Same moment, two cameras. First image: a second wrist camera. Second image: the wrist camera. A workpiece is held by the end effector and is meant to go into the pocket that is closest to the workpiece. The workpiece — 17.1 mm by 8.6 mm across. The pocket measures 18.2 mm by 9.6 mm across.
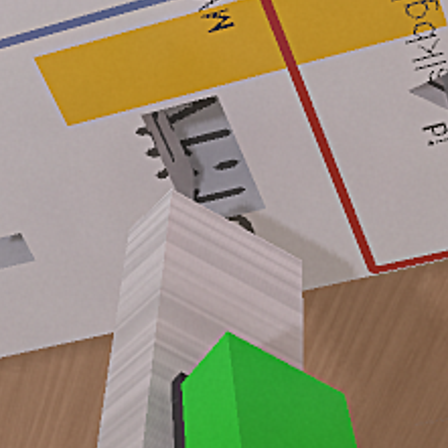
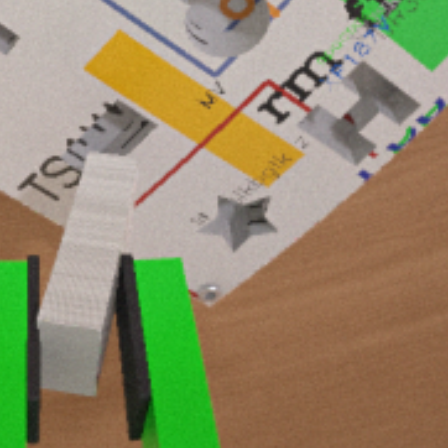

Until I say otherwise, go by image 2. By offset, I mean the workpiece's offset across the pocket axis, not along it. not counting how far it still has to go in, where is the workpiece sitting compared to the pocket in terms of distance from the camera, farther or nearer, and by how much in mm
farther, 0.7 mm
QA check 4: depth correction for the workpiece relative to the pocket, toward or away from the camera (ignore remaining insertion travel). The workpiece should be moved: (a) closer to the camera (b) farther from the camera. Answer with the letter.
a
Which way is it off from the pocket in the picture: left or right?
Right
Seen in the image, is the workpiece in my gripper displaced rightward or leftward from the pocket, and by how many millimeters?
Rightward, 1.1 mm
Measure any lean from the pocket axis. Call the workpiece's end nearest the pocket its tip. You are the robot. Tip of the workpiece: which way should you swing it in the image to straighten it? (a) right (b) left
b
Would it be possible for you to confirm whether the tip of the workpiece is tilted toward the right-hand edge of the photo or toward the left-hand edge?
It is tilted toward the right-hand edge.
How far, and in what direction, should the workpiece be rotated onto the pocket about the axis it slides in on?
35.9 degrees clockwise
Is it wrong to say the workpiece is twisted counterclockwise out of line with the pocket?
No
